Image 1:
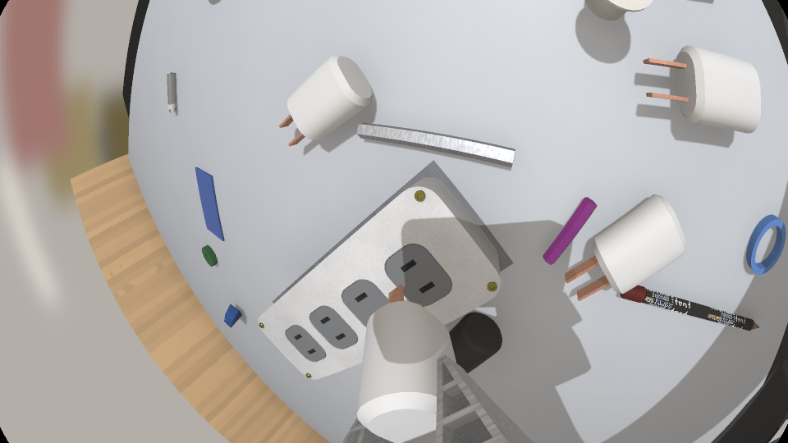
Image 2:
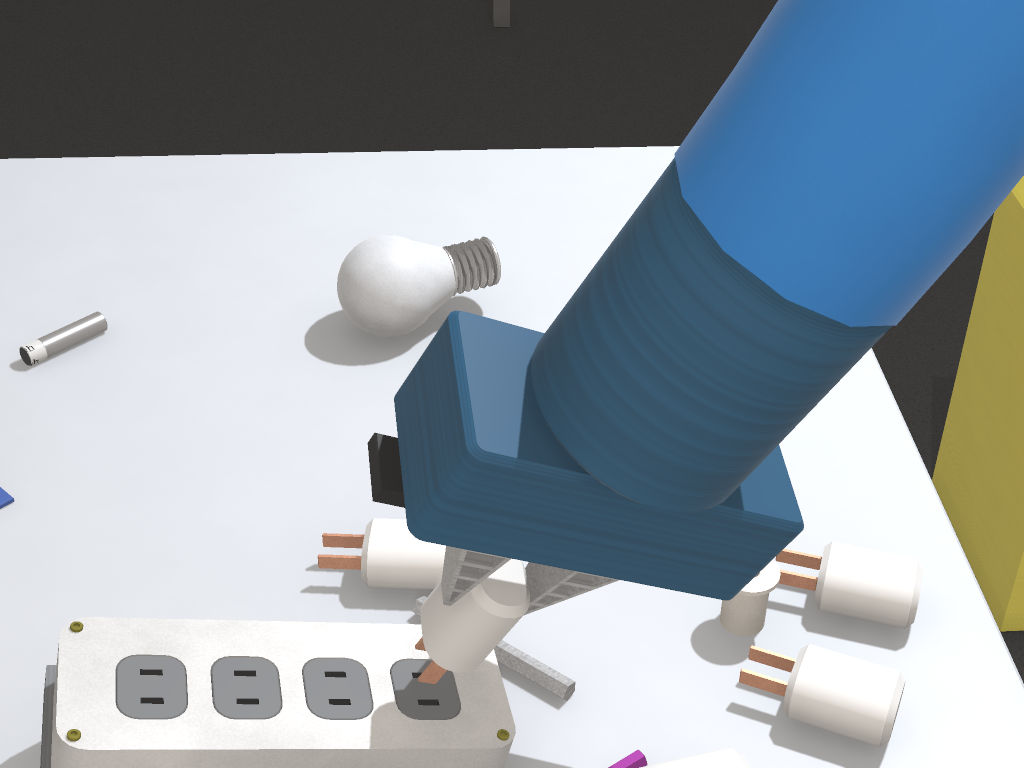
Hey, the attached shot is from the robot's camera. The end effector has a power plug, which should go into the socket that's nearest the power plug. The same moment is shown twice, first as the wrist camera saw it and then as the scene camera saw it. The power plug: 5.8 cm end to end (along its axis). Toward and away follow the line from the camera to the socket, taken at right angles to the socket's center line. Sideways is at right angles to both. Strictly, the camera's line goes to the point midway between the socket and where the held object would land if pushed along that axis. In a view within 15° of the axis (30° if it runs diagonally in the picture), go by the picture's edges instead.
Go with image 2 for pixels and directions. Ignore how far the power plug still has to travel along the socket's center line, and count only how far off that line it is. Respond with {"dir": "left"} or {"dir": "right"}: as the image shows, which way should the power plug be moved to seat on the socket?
{"dir": "right"}
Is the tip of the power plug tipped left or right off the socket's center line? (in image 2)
left
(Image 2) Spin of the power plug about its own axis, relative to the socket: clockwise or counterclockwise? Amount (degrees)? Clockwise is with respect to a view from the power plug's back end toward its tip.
0 deg
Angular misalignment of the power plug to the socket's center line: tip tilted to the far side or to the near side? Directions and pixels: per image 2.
far side
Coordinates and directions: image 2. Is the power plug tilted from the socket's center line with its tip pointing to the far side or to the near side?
far side
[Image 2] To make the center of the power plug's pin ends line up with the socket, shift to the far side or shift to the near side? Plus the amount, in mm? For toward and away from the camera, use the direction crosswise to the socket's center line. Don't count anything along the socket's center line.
far side, 2.7 mm
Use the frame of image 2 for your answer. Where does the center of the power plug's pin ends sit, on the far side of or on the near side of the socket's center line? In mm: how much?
near side, 2.7 mm
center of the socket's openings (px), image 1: (417, 276)
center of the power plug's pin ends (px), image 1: (406, 299)
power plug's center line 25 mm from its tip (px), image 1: (409, 342)
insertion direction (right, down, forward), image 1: [0.30, -0.29, 0.91]
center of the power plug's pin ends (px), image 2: (424, 665)
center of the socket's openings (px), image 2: (425, 688)
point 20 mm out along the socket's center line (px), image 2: (437, 647)
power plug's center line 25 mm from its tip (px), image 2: (456, 627)
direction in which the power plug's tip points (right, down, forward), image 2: [-0.46, 0.63, 0.63]
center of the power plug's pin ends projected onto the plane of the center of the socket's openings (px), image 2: (416, 692)
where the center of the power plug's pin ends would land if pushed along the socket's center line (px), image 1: (414, 283)
